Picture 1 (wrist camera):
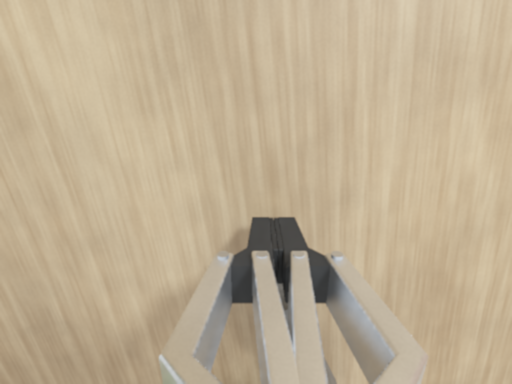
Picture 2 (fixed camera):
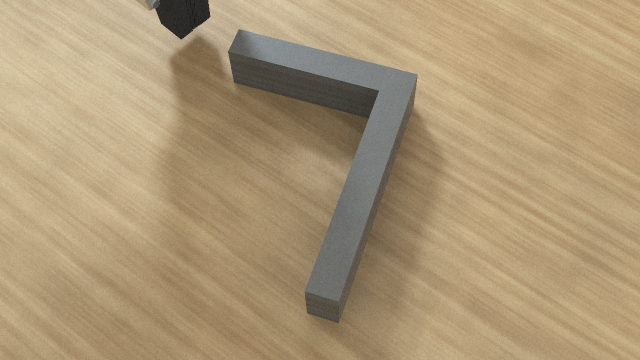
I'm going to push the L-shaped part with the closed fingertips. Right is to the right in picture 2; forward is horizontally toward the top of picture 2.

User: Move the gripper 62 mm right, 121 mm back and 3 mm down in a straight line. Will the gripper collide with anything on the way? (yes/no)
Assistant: yes
